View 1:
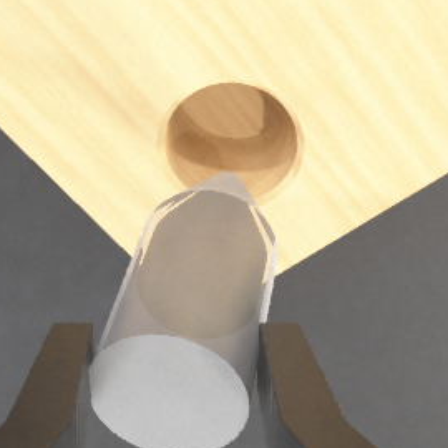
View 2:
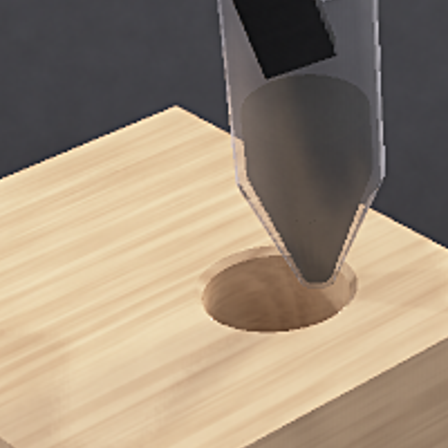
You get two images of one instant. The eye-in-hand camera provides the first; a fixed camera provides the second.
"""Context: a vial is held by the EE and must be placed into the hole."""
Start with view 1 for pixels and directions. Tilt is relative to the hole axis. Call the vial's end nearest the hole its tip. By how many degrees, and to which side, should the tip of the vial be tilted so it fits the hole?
6° to the left
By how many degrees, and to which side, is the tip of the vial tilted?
6° to the right
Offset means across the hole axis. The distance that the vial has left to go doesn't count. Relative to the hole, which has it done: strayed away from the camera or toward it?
away
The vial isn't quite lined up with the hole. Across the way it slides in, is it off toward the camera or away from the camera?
away
